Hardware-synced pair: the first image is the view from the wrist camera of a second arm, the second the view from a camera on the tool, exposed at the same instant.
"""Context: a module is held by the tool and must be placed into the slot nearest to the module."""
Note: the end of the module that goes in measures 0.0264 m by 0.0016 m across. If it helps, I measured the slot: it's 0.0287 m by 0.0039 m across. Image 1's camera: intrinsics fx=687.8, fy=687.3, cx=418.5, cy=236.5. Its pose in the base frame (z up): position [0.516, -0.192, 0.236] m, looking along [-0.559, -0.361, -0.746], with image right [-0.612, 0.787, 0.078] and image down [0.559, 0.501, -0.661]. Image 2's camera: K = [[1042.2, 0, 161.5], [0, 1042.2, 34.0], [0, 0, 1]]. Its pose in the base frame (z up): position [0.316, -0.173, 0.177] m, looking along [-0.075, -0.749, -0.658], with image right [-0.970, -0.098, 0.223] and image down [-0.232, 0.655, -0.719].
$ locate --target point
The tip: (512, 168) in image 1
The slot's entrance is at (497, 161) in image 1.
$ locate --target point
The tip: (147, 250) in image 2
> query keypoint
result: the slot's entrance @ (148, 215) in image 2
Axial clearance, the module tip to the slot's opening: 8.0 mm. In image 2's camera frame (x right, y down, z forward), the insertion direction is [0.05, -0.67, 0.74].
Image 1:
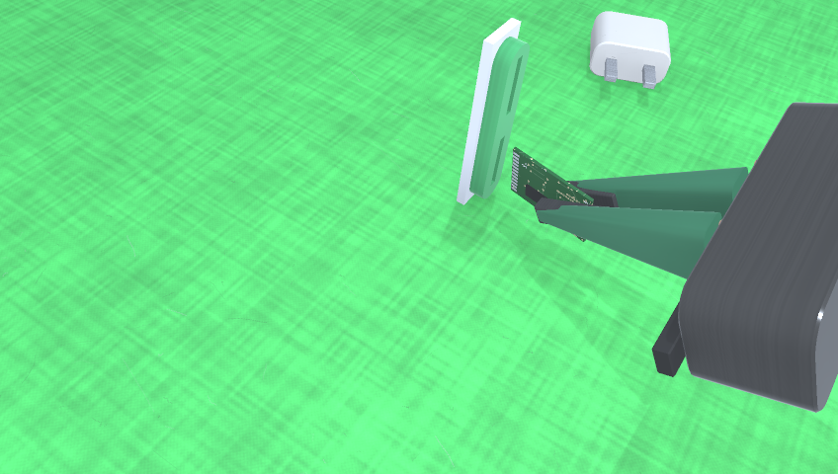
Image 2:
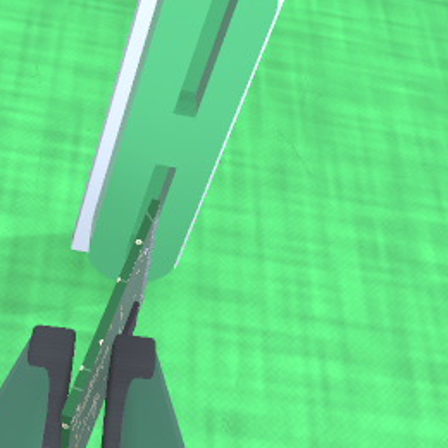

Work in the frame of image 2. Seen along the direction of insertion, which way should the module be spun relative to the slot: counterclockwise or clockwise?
It should be spun clockwise.
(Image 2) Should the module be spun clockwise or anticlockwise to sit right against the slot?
clockwise
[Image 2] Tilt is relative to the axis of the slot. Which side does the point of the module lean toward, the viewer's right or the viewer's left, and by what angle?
The viewer's right, 14°
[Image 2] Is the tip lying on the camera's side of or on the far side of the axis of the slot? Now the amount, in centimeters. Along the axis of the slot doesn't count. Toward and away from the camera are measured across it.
0.00 cm
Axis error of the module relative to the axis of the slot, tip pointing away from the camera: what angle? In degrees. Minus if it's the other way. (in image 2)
7
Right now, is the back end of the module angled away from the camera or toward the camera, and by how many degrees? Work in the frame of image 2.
Toward the camera, 7 degrees
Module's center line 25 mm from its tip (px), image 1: (553, 197)
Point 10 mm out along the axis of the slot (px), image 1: (516, 170)
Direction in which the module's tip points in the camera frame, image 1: [-0.65, -0.56, 0.52]
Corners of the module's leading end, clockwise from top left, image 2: (152, 197), (161, 200), (143, 299), (135, 297)
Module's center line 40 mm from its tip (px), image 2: (71, 440)
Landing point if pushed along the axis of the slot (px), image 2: (150, 215)
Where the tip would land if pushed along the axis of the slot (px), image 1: (497, 161)
